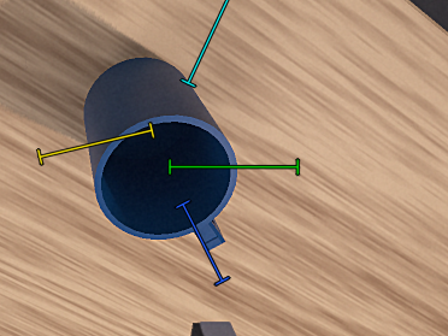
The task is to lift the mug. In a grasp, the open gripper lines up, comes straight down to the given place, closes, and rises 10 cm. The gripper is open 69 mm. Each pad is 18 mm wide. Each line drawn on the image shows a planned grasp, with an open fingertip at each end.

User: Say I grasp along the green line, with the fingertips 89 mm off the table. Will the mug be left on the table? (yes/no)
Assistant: no
